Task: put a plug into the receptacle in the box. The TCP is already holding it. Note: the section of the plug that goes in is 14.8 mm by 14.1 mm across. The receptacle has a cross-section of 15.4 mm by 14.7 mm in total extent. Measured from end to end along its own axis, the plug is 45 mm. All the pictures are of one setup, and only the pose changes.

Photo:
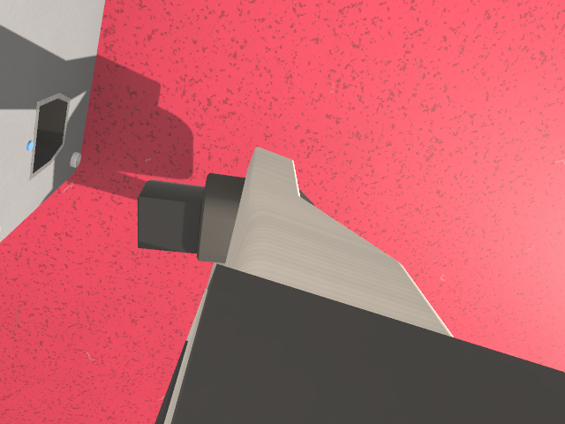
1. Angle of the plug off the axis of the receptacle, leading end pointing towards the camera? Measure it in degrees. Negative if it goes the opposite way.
-5
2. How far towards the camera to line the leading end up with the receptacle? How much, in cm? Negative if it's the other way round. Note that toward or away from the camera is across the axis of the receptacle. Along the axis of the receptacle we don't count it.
0.62
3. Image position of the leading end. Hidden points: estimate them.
(144, 208)
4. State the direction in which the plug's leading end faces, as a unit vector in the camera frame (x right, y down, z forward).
[-0.98, -0.12, -0.18]

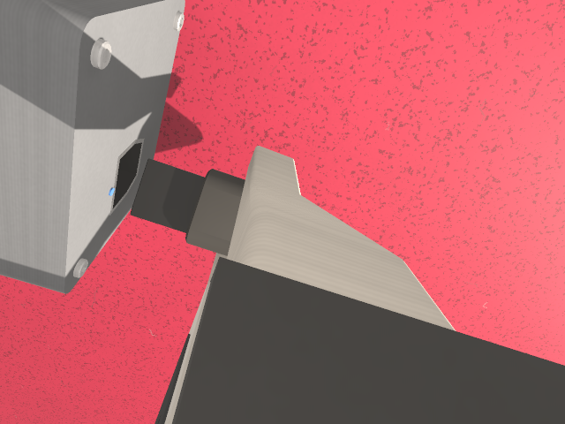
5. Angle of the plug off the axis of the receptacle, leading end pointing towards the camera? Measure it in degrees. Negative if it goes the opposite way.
-4
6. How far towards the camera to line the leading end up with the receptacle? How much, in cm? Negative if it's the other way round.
0.13
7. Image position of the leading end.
(147, 186)
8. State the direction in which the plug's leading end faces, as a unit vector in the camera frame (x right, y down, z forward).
[-0.94, -0.32, -0.08]

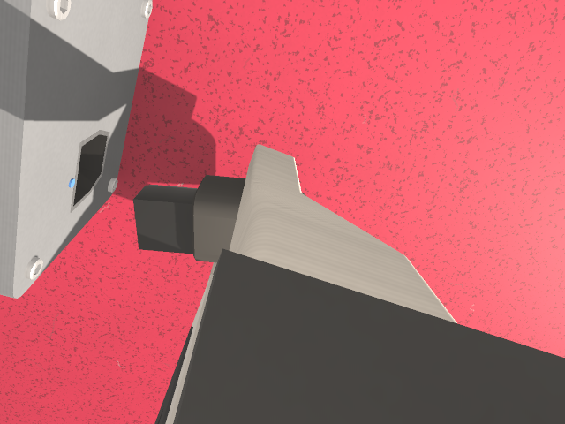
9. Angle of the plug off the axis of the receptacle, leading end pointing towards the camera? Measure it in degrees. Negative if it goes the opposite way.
-11
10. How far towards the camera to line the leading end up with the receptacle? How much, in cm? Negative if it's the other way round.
1.00
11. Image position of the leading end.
(145, 212)
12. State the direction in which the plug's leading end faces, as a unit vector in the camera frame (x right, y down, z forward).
[-1.00, -0.09, -0.03]

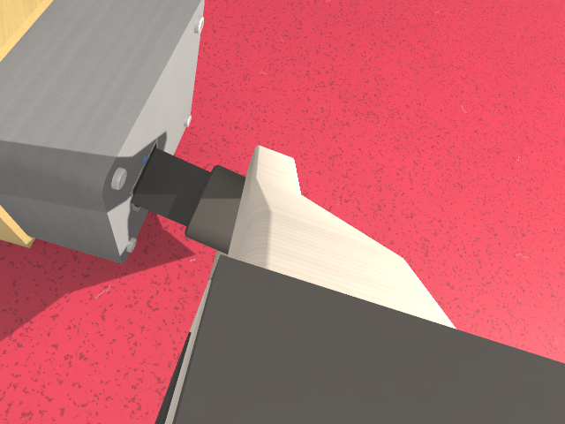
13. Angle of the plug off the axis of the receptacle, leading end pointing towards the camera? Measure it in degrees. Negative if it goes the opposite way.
-3
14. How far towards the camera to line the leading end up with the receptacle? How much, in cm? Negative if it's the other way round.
-0.20
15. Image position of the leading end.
(149, 177)
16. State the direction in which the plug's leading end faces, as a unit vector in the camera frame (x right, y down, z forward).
[-0.91, -0.40, -0.11]

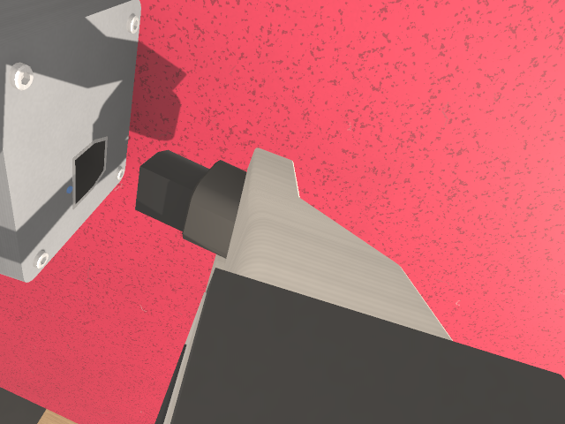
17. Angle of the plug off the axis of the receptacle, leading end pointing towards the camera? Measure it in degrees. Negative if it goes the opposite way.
-7
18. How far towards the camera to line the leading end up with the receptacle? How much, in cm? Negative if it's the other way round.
-0.35
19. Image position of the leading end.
(151, 175)
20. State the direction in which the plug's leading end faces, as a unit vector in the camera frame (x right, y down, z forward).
[-0.91, -0.42, 0.01]

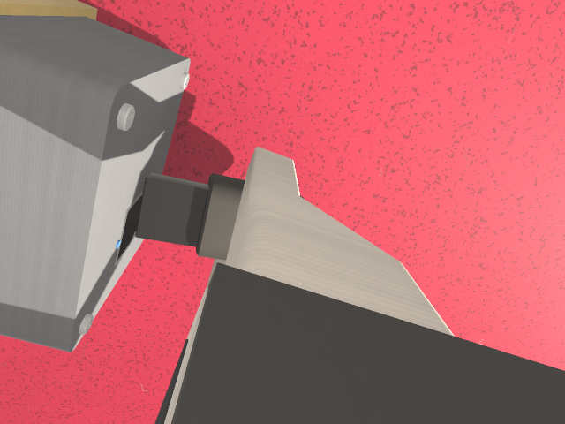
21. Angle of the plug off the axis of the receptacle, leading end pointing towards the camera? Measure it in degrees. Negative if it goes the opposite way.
4
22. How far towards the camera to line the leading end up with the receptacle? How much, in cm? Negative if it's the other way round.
-0.44
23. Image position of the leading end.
(144, 201)
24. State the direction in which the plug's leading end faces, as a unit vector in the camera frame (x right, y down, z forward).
[-0.95, -0.19, -0.25]

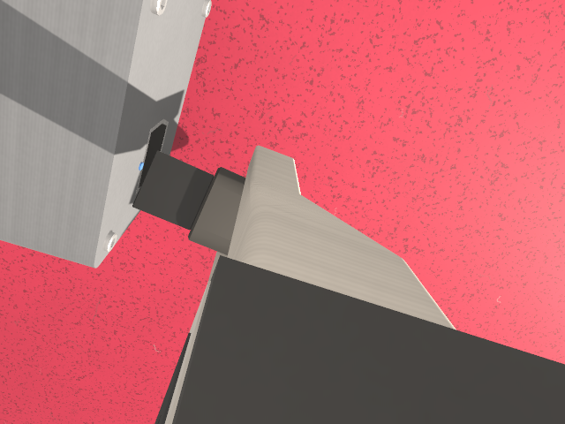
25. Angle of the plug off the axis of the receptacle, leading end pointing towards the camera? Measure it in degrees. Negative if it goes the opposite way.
2
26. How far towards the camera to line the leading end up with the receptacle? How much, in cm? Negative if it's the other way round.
-0.10
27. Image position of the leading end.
(149, 178)
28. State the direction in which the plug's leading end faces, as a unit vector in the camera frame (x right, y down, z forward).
[-0.90, -0.39, -0.21]

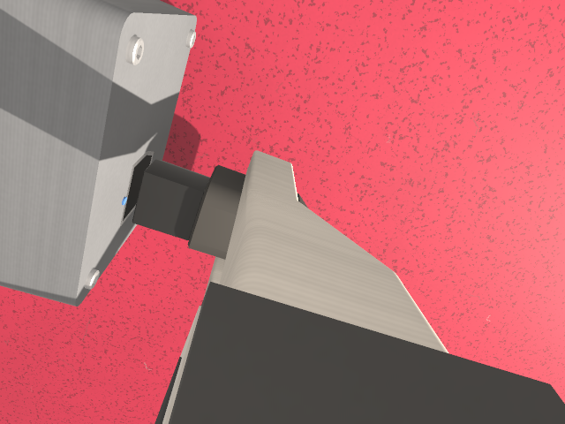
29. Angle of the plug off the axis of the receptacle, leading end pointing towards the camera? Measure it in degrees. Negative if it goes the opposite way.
0
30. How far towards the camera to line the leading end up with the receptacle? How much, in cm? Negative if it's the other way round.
0.00
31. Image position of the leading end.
(146, 186)
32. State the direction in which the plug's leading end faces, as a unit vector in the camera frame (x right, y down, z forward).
[-0.93, -0.32, -0.17]
